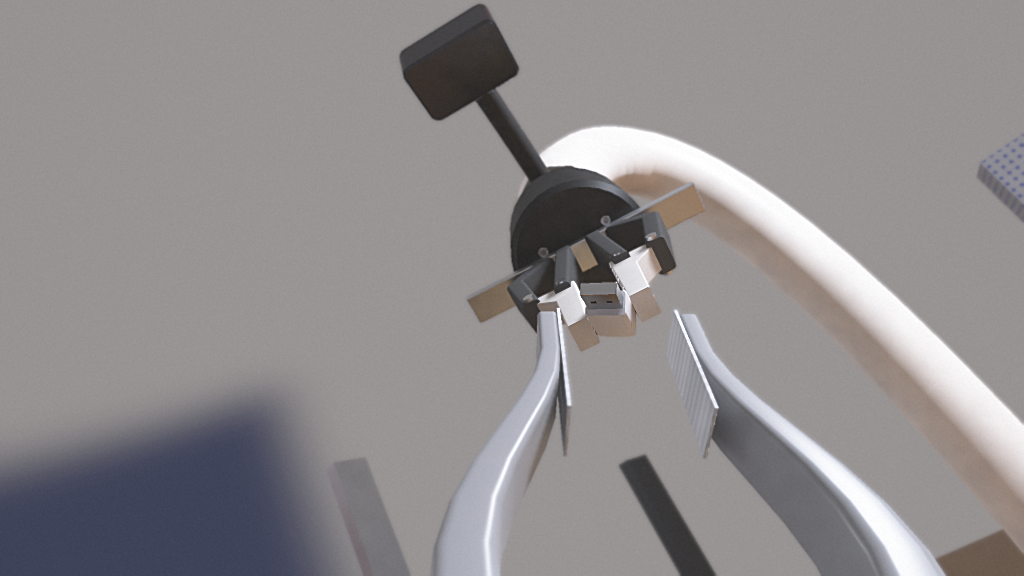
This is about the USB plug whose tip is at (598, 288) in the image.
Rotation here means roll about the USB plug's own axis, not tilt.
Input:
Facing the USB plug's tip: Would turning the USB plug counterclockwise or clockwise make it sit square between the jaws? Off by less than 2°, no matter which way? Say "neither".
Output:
counterclockwise
